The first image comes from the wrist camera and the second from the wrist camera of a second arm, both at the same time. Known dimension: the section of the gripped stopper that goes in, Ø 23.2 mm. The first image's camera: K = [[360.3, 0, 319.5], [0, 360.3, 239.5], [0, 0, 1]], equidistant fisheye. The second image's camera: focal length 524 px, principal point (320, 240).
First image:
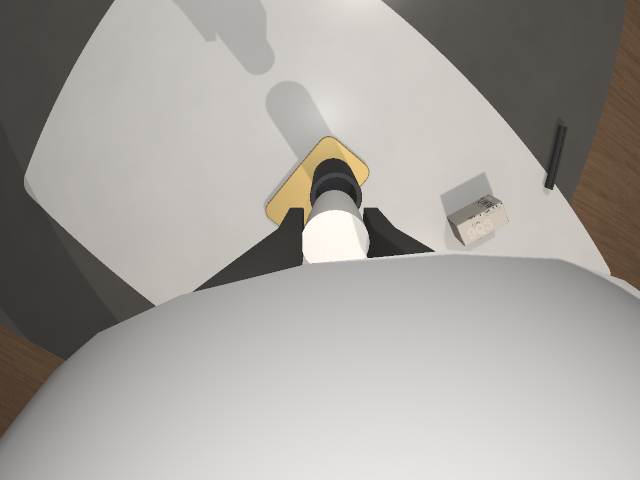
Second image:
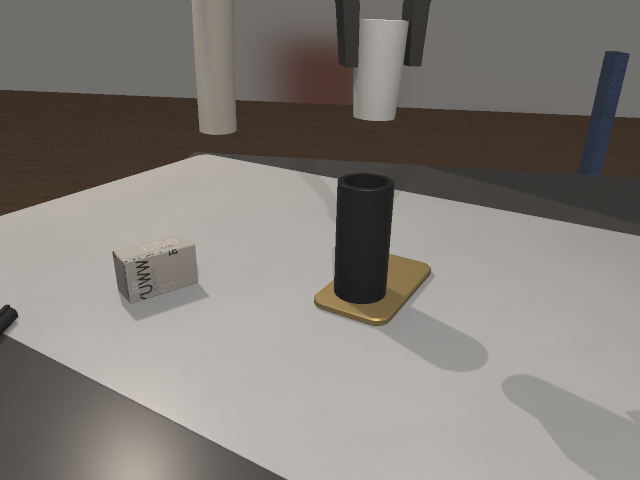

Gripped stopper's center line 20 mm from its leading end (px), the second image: (377, 74)
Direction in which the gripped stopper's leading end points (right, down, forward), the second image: [-0.04, 0.92, 0.40]
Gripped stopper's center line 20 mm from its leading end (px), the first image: (334, 223)
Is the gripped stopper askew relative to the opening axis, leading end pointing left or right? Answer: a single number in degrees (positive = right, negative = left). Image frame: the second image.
-1.2
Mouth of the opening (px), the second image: (366, 181)
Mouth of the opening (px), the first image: (336, 197)
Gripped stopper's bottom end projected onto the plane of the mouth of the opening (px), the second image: (370, 181)
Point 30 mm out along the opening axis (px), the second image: (369, 122)
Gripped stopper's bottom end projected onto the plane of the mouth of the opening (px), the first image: (332, 195)
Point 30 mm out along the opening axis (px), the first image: (338, 211)
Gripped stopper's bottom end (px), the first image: (334, 210)
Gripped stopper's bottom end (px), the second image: (373, 116)
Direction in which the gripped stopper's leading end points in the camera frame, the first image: [0.03, -0.34, 0.94]
